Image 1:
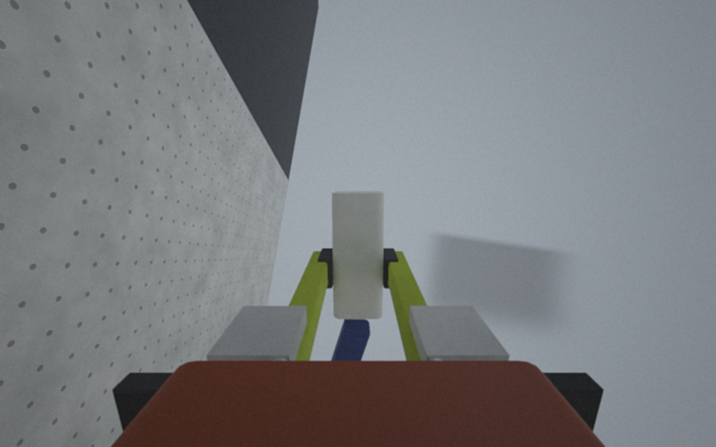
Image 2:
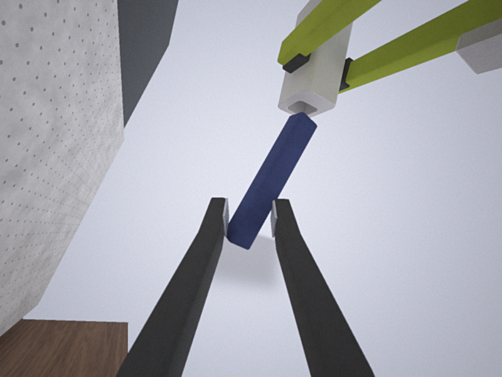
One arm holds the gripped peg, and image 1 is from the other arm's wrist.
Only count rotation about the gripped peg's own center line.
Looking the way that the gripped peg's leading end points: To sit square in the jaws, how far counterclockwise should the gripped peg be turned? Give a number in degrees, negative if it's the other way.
+27
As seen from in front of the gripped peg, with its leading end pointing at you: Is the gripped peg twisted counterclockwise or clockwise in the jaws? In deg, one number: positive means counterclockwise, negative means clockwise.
+27
